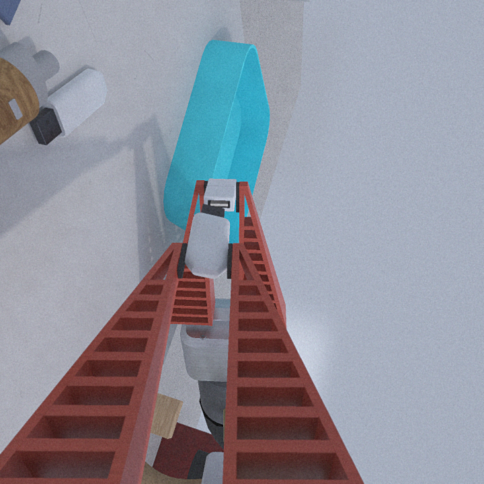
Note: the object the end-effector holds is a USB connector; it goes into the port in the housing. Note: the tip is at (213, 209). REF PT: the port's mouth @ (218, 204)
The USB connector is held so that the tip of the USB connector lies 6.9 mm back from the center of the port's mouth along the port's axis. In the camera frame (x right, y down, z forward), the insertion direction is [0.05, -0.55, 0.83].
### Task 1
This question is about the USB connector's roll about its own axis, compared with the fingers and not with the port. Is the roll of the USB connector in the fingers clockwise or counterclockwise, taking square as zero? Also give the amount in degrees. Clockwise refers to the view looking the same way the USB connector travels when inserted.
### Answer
clockwise, 15 degrees
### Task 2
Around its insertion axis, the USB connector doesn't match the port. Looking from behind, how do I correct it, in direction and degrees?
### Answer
Counter-clockwise by 15°
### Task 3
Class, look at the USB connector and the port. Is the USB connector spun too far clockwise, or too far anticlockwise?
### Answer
clockwise
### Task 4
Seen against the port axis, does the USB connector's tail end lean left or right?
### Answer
right
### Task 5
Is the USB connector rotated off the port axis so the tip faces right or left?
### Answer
left
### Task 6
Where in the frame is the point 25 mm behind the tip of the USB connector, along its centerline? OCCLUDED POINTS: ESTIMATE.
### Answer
(209, 235)
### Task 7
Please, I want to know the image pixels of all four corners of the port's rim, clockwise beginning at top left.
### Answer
(207, 199), (230, 200), (230, 208), (207, 207)
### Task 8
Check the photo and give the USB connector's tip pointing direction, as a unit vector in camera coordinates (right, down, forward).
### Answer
[0.00, -0.57, 0.82]
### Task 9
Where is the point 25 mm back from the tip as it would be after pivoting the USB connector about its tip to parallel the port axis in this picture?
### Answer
(207, 234)
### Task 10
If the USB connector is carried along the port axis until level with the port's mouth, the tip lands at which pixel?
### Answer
(214, 203)
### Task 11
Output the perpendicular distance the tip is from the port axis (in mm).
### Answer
2.5 mm
